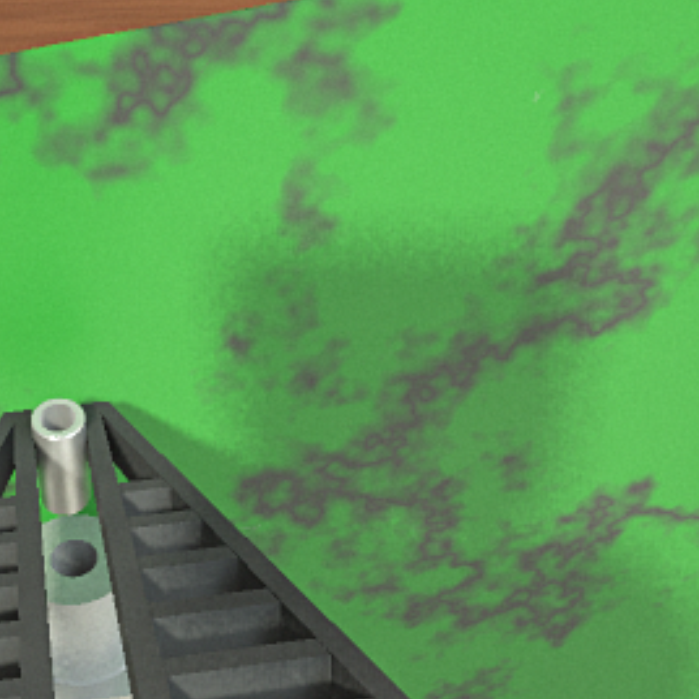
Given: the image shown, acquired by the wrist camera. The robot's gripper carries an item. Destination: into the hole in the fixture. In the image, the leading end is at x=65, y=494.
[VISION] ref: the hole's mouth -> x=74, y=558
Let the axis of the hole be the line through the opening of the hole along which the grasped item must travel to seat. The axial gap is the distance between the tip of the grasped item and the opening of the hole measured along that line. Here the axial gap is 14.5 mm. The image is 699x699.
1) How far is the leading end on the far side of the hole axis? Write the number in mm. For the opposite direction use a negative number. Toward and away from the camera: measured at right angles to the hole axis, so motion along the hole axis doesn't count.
-0.5

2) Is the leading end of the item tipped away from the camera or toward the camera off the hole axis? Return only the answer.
Away

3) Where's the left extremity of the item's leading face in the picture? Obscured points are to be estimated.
x=40, y=497

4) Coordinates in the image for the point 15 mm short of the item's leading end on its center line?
x=58, y=428

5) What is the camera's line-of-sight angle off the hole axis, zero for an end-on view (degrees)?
40°

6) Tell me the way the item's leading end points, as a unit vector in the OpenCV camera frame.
[0.02, 0.69, 0.72]

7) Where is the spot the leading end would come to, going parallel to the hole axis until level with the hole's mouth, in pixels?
x=72, y=560

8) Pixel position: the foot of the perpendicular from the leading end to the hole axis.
x=67, y=492

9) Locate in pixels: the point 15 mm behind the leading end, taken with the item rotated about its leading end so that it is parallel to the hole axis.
x=57, y=417
